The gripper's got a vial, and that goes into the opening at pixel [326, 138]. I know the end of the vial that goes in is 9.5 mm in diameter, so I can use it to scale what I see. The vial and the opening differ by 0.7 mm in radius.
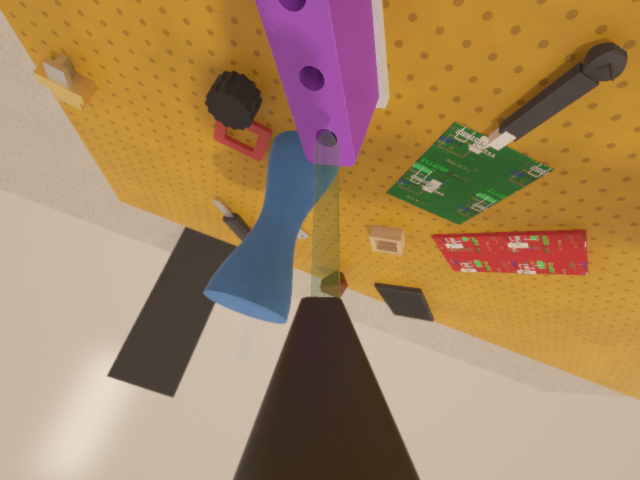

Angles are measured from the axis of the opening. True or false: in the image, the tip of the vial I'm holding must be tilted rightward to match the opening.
True
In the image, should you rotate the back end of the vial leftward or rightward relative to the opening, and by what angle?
Leftward, 17°
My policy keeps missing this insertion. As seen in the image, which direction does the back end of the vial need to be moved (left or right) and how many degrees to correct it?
Left, 17 degrees
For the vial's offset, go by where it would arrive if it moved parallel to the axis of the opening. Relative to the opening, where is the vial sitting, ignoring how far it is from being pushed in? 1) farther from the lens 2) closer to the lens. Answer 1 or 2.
2
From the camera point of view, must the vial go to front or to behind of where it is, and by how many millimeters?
To behind, 15.6 mm
